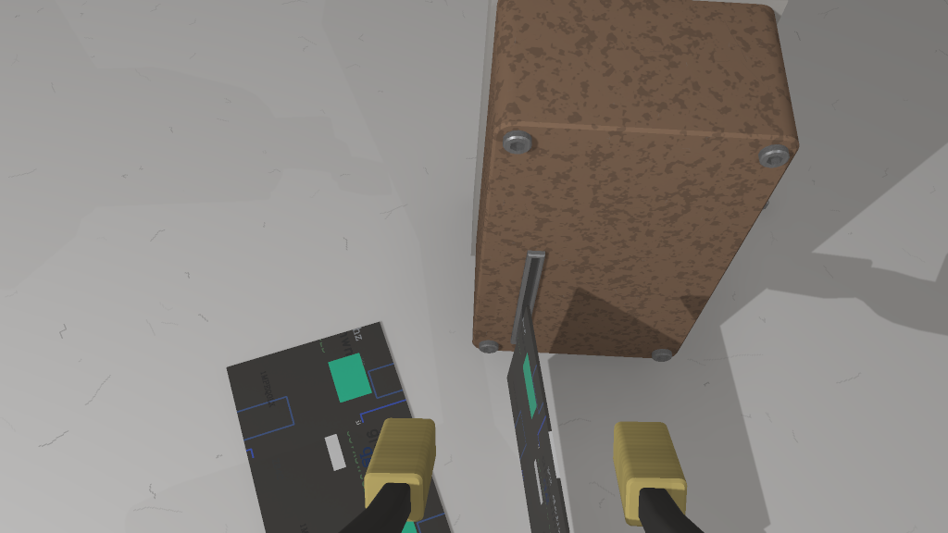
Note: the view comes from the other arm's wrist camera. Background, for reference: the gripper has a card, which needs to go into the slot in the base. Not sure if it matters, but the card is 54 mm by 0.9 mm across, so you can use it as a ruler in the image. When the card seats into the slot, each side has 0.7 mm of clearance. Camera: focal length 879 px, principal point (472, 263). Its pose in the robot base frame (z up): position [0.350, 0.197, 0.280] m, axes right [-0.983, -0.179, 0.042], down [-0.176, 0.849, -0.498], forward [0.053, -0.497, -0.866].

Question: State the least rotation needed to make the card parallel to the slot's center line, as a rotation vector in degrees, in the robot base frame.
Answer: [2, 0, -10]
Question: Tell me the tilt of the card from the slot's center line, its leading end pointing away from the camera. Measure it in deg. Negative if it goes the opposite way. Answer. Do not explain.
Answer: -3
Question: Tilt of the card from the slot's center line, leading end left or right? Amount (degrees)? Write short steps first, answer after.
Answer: Leading end at (517, 344)
50 mm back along its center line: (545, 516)
If it were straight, that would be at (515, 516)
The difference has a component of 30.7 px right
At about 3.77 px/mm, that's 30.7 / 3.77 = 8.1 mm
Its tail end leans asin(8.1 / 50) = 9° that way, so its leading end points left
Answer: 9 degrees left
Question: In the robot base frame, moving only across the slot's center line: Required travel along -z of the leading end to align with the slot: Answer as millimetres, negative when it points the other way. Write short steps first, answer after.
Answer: Move right ≈ 2.7 mm, along [-0.99, -0.14, 0.09]
Move farther from the camera ≈ -0.3 mm, along [-0.09, -0.01, -1.00]
z: 2.7 × 0.09 + -0.3 × -1.0 = 0.5 mm
Answer: -0.5
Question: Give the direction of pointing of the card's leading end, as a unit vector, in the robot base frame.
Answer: [0.31, -0.95, 0.04]
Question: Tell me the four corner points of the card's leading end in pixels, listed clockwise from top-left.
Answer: (525, 307), (528, 307), (509, 375), (507, 375)
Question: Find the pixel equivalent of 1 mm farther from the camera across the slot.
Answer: 1.5
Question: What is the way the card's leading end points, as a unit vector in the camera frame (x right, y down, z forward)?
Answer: [-0.13, -0.88, 0.46]
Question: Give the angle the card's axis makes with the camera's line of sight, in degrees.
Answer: 68
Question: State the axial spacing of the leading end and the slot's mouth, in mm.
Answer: 13.0
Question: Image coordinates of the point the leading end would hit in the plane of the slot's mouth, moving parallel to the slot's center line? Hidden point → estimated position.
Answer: (517, 304)
